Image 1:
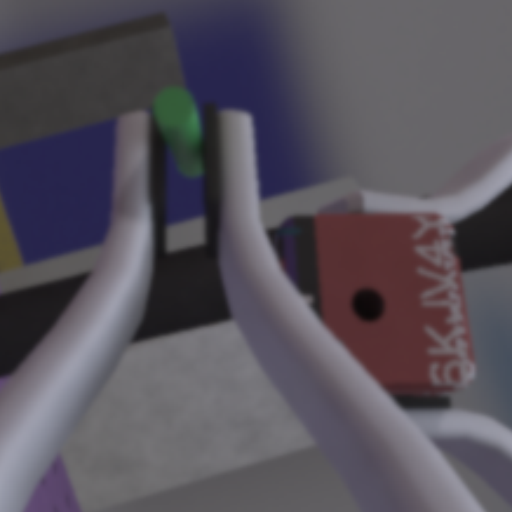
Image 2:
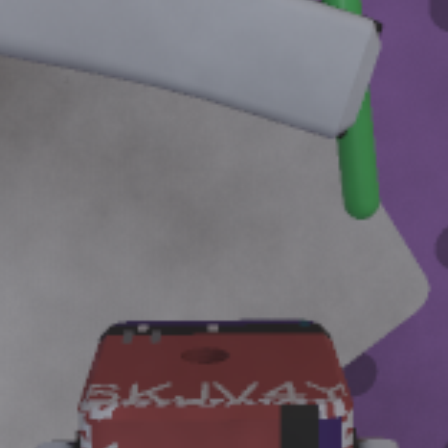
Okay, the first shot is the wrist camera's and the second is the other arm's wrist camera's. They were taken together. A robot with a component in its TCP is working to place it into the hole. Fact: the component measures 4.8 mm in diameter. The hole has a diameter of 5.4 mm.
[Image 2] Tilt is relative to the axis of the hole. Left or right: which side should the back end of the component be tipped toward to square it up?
Right
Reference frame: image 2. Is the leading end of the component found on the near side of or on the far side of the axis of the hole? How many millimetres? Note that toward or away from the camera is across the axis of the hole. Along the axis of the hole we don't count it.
far side, 29 mm
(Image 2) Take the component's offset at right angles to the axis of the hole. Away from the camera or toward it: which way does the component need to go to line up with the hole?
toward
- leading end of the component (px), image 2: [363, 219]
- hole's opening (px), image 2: [205, 355]
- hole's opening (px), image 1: [368, 304]
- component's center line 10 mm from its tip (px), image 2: [355, 143]
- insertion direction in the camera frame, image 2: [0.01, 0.95, 0.30]
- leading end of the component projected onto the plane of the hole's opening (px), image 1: [194, 180]
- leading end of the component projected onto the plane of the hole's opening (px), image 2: [360, 286]
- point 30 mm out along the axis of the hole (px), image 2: [201, 74]
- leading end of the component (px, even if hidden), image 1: [192, 164]
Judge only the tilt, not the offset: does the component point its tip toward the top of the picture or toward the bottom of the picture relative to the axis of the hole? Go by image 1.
up
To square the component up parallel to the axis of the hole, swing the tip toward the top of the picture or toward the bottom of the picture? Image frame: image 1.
down
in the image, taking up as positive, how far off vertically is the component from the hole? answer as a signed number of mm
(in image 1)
+21 mm
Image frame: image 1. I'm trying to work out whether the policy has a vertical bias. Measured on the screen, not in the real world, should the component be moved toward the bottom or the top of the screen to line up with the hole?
Bottom
